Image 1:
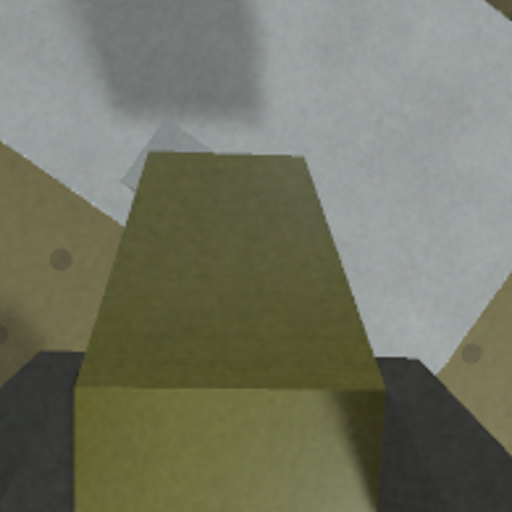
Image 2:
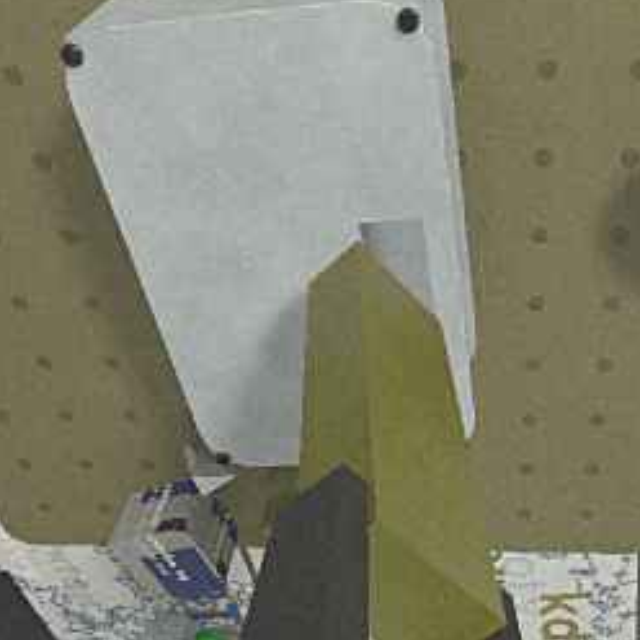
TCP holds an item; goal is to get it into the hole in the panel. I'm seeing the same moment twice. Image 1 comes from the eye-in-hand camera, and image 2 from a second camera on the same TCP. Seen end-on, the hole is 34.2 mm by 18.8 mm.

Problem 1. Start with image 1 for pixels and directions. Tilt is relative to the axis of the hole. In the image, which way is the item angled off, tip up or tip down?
Tip up
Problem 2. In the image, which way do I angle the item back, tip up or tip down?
Tip down
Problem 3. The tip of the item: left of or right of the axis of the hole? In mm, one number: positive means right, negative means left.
+5
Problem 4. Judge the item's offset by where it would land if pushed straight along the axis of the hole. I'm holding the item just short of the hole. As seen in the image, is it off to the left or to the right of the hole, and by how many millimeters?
To the right, 5 mm
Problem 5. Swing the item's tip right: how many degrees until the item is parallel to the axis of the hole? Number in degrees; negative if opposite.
-1
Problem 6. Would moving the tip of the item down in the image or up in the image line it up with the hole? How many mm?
Down, 1 mm
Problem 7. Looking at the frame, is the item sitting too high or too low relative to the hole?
Too high
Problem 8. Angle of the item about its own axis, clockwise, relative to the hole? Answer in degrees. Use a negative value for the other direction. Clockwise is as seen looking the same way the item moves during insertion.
-34
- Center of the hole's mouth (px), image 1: [201, 190]
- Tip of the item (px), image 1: [225, 194]
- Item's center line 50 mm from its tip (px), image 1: [226, 271]
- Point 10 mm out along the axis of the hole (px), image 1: [201, 194]
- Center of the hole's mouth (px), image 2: [398, 273]
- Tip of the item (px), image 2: [376, 303]
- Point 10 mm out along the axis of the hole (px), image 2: [395, 292]
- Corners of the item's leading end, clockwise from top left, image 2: [308, 283], [358, 239], [441, 323], [392, 362]
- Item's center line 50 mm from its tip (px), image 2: [385, 402]
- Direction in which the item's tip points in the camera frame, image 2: [-0.11, -0.58, 0.81]
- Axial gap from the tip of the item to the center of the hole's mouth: 21 mm
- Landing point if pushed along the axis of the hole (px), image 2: [383, 264]
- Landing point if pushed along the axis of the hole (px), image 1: [223, 186]
